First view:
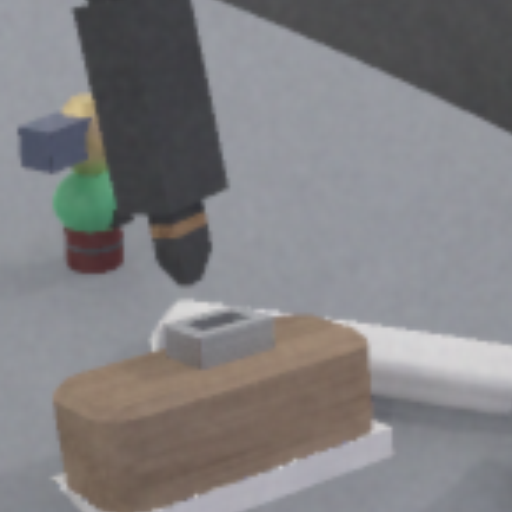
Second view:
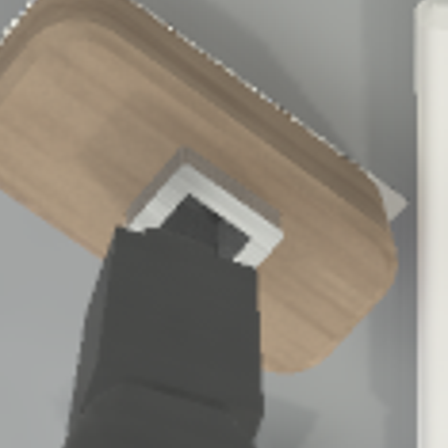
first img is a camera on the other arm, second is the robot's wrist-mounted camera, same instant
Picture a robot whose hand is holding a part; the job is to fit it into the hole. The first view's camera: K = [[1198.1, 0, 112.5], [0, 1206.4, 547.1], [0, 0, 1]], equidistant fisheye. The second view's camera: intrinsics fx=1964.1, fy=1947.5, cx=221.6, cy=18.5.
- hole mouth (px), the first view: (217, 320)
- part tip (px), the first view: (190, 283)
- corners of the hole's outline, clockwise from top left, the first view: (183, 324), (231, 310), (251, 317), (203, 330)
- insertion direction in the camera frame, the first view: [0.13, 0.89, 0.44]
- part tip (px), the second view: (174, 242)
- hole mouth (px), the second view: (204, 234)
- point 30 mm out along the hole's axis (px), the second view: (211, 366)
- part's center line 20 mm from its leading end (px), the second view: (169, 318)
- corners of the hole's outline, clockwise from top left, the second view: (188, 192), (252, 238), (219, 275), (155, 230)
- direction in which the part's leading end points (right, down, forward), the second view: [0.00, -0.27, 0.96]
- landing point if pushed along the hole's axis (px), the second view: (173, 214)
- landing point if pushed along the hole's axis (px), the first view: (195, 327)

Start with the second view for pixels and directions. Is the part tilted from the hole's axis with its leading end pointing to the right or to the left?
right

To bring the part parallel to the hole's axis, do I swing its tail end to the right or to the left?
right

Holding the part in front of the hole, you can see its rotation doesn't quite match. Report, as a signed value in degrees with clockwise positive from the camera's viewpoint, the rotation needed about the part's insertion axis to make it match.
+20.4 degrees

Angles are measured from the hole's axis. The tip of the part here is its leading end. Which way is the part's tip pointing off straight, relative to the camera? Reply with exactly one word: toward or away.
away

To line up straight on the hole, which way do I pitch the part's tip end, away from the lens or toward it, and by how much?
Toward the lens, 4.0°

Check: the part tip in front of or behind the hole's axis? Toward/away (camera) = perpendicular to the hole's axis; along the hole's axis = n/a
in front

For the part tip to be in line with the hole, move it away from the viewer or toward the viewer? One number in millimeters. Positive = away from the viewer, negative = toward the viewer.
2.7
